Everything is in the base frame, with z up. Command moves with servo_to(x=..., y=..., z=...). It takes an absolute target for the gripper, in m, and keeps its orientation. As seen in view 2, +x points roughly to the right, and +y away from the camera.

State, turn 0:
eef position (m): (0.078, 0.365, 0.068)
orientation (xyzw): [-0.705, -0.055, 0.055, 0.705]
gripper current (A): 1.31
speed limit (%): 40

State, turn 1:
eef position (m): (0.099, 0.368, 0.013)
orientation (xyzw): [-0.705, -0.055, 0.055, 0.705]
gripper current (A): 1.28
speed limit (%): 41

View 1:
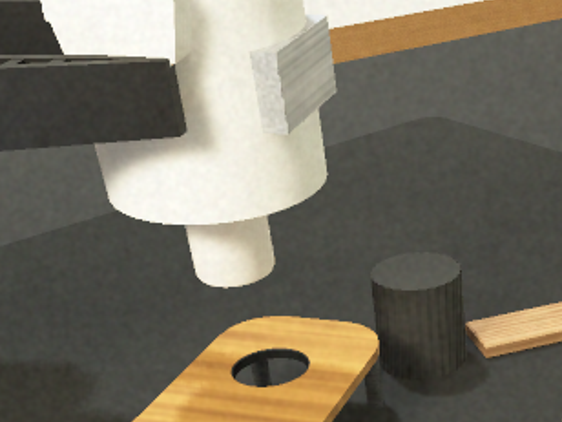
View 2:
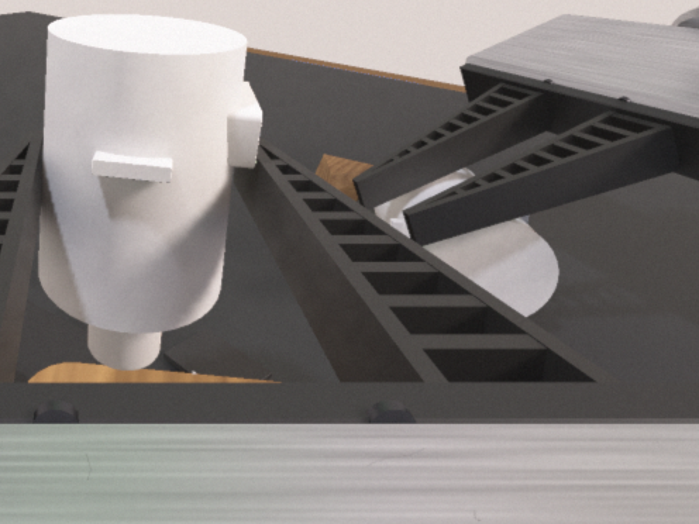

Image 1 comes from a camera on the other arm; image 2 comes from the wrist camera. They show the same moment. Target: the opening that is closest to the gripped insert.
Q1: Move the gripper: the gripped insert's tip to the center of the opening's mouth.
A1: servo_to(x=0.096, y=0.371, z=-0.016)

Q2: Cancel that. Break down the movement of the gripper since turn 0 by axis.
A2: (0.021, 0.003, -0.055)
